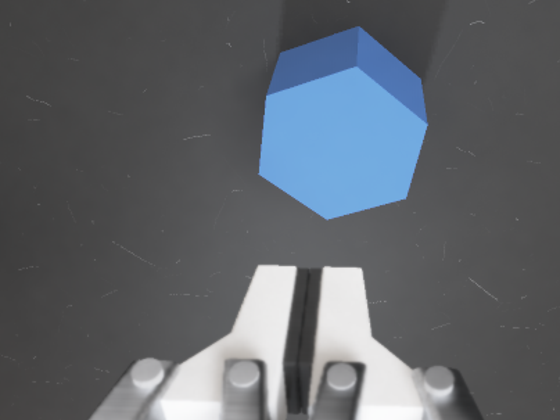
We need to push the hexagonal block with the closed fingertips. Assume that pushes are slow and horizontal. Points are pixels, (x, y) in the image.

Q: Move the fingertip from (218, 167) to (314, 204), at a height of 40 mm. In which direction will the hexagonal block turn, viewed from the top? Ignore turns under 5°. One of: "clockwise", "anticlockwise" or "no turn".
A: anticlockwise
